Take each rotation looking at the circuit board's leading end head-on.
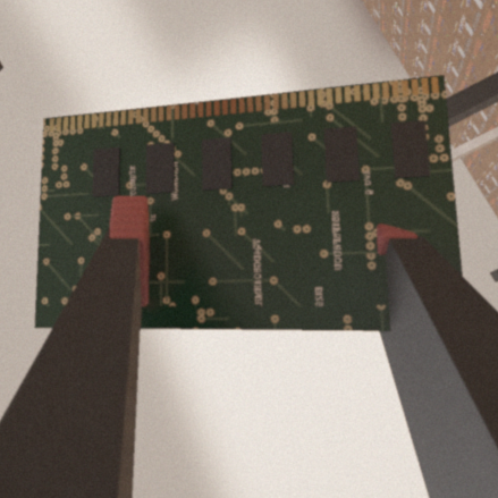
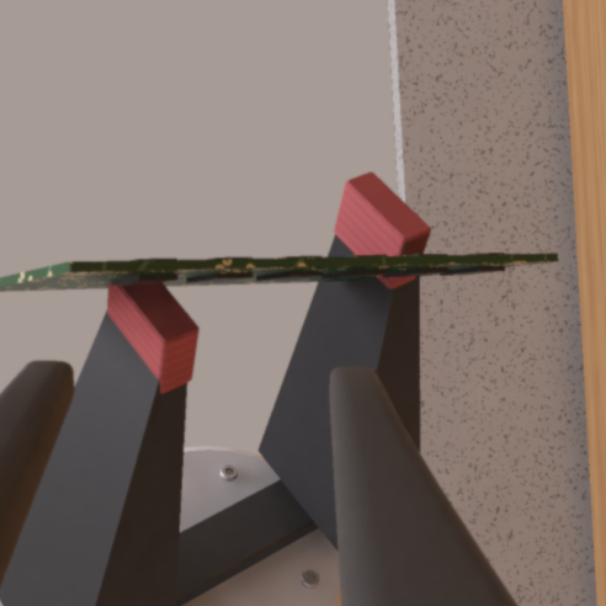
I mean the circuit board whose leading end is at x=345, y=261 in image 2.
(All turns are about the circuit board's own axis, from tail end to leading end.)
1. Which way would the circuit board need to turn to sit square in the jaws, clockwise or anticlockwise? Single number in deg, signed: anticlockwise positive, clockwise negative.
18
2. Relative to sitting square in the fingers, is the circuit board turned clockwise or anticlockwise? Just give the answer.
clockwise
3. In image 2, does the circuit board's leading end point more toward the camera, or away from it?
toward
